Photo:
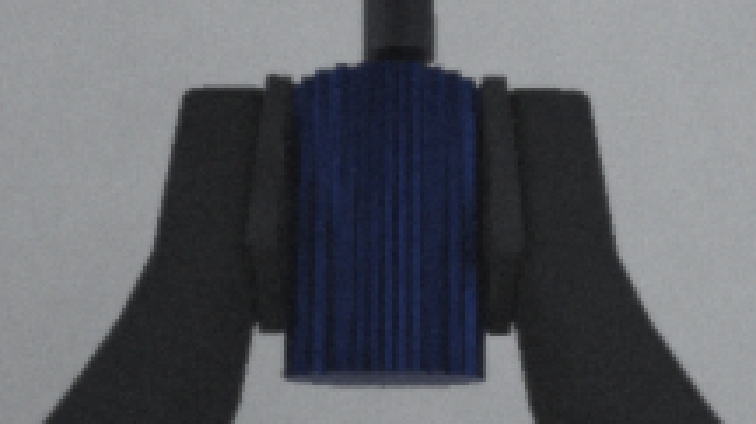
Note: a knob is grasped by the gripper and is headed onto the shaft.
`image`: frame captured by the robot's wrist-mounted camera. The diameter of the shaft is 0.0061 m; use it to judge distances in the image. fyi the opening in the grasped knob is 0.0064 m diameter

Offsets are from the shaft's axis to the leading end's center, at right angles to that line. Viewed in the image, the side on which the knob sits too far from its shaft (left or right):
Left

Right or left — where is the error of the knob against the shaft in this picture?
Left

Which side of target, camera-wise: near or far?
Near.
